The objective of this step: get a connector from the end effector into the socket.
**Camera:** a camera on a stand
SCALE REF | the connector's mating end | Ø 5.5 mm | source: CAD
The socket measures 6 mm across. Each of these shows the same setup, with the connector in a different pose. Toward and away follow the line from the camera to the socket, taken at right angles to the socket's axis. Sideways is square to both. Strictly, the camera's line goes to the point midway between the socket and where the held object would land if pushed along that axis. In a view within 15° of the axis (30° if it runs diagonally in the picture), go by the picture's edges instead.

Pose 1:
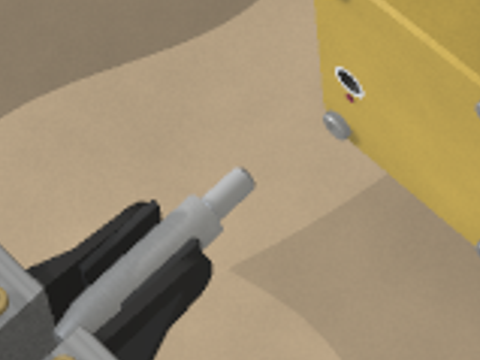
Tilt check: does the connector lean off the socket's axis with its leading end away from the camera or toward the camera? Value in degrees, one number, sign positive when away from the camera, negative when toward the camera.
0
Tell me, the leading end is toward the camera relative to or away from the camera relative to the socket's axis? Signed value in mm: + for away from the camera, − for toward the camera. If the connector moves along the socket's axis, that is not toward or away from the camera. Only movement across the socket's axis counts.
0.0
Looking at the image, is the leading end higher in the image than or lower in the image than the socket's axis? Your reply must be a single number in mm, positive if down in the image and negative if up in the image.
0.0
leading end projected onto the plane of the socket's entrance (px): [349, 82]

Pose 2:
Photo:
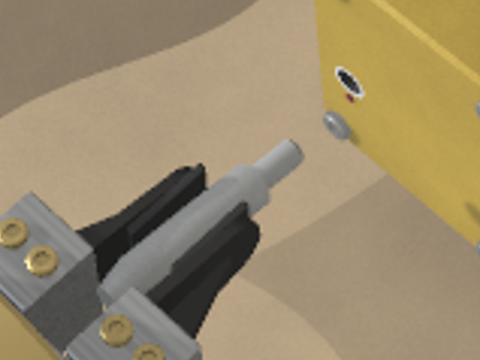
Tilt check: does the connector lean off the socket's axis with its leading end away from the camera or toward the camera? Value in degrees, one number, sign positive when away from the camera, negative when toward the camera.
5
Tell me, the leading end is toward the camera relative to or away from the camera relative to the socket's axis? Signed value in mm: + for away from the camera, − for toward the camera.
-5.5
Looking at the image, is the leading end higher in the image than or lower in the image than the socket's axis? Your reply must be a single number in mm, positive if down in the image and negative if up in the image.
2.5
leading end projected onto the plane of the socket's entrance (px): [365, 85]

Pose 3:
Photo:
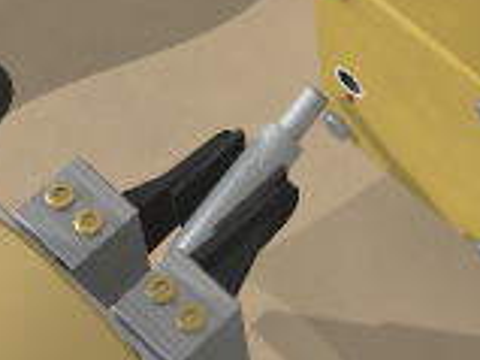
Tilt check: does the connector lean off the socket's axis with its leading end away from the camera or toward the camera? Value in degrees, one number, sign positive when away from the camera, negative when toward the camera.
-10
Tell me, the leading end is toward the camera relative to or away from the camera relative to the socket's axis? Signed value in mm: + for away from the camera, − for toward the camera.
9.6
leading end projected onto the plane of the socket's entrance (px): [328, 84]

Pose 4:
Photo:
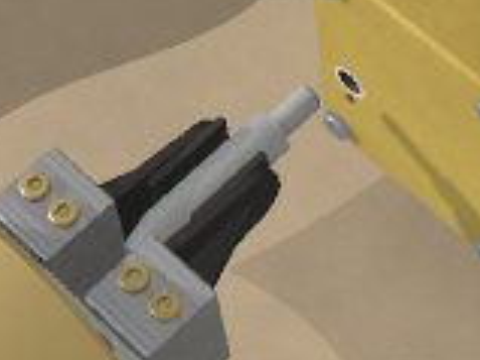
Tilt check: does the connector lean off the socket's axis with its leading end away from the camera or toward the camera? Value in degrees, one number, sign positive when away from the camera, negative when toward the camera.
0
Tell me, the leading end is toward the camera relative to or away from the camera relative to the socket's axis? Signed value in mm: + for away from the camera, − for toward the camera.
-2.6
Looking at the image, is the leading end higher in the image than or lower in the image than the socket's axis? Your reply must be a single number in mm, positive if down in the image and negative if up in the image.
-2.9
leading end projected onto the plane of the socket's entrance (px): [342, 67]

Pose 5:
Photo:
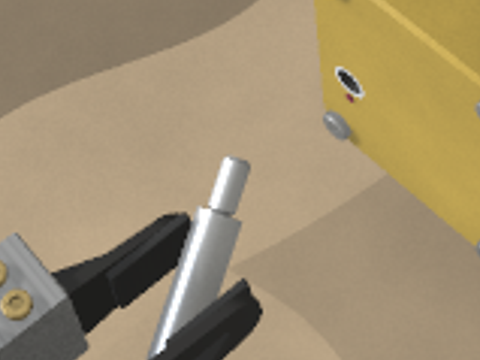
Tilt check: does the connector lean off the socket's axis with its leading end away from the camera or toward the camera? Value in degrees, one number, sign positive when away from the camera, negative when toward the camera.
-17
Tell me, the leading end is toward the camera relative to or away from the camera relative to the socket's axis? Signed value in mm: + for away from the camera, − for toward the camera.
1.4
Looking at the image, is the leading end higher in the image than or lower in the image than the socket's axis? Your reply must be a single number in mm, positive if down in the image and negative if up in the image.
-3.6
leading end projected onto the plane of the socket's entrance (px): [335, 69]

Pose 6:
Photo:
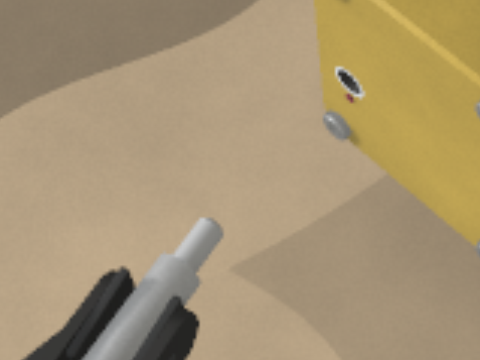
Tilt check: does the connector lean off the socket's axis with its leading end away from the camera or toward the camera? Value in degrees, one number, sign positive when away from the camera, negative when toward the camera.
5
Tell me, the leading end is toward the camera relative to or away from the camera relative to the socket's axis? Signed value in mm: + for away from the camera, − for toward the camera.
-1.2
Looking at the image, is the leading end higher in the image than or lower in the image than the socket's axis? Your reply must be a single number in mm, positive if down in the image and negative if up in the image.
2.4
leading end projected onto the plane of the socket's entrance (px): [359, 90]

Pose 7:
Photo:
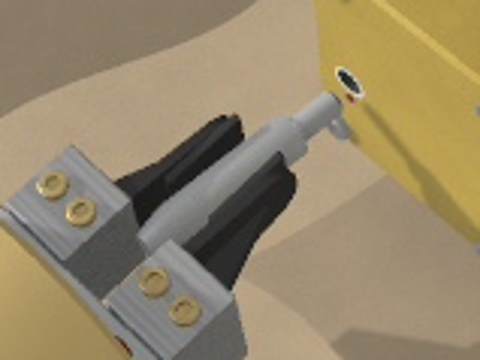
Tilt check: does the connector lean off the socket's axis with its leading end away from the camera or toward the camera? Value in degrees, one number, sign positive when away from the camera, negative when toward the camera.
-4
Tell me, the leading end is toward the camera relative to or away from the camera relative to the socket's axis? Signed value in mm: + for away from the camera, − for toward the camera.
1.8
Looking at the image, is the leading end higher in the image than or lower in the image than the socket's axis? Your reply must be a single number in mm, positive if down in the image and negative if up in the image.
0.8
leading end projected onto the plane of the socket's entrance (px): [350, 87]

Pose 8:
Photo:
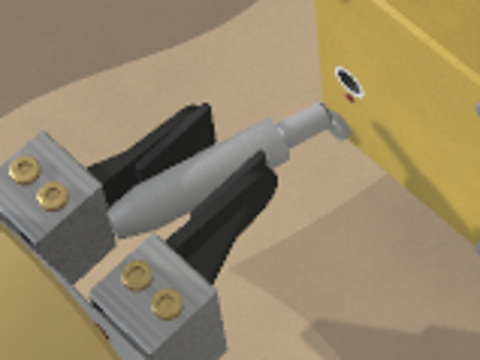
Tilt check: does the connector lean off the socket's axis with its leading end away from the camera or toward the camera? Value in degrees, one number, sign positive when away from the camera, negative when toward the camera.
-7
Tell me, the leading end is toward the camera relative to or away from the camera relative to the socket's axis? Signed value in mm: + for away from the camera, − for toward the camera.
4.1
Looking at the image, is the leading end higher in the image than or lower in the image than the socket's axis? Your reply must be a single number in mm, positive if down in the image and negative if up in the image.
1.5
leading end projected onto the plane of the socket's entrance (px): [349, 92]
